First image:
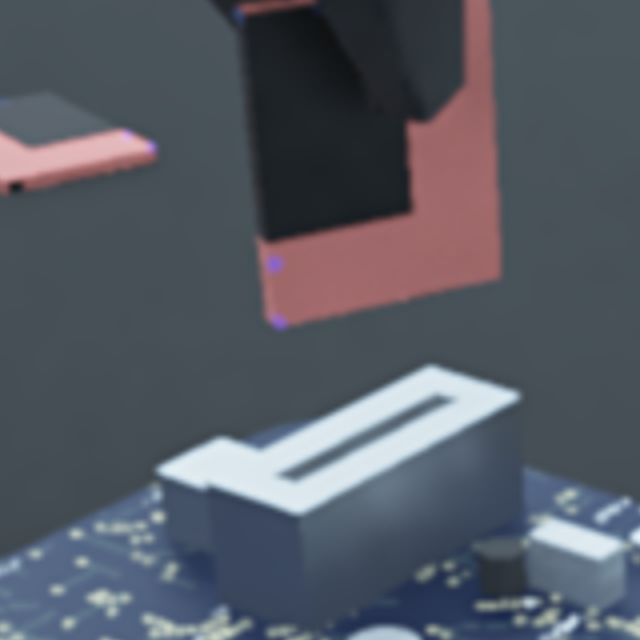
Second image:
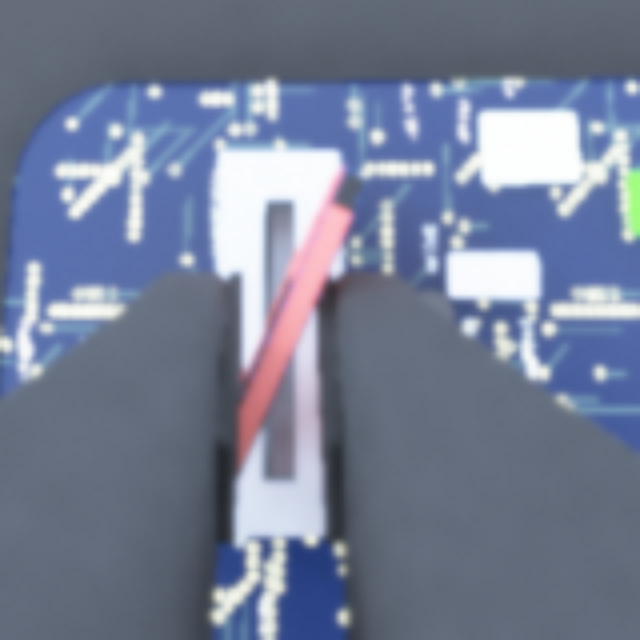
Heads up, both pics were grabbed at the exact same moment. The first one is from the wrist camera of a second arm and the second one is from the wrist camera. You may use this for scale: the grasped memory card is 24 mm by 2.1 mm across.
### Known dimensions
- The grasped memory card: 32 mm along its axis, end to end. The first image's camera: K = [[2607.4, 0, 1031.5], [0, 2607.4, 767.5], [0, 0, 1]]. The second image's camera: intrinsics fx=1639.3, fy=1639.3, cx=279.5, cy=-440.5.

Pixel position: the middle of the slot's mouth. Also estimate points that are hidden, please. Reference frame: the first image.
[368, 436]
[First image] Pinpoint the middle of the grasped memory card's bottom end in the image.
[386, 298]
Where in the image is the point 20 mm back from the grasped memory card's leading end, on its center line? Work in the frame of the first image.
[372, 111]
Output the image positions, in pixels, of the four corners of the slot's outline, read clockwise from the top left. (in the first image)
[270, 475], [436, 391], [460, 399], [295, 484]
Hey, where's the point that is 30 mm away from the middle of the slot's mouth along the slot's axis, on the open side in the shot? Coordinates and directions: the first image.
[345, 152]
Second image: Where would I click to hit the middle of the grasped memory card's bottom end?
[286, 305]
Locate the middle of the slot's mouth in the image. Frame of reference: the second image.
[278, 334]
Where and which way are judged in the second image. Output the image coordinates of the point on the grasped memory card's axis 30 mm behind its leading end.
[287, 328]
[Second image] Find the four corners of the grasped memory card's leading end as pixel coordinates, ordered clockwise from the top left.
[332, 173], [352, 183], [238, 445], [217, 433]
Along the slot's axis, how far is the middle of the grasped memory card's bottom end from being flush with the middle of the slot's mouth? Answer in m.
0.0147 m
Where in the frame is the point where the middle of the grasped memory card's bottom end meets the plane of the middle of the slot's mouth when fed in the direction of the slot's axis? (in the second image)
[296, 310]
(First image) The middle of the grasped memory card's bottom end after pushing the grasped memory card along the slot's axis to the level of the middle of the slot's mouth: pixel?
[396, 433]
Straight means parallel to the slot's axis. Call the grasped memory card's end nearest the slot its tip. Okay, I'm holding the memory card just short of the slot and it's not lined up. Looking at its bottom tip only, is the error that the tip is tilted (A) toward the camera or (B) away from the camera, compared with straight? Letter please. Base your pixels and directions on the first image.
B
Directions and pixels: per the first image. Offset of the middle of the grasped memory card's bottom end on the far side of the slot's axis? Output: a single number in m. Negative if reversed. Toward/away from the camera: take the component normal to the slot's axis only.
0.0004
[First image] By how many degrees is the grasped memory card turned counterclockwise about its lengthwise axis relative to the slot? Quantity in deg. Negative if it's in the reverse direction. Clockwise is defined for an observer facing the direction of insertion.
-26
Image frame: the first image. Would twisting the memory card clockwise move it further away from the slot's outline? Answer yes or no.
Yes
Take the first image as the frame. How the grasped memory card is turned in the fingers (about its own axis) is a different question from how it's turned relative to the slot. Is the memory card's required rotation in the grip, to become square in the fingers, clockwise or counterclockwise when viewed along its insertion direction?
Counterclockwise
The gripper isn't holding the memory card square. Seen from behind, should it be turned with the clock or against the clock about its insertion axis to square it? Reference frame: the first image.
It should be turned against the clock.
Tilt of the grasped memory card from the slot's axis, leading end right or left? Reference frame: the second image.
Left
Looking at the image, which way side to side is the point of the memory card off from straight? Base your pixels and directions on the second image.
Left
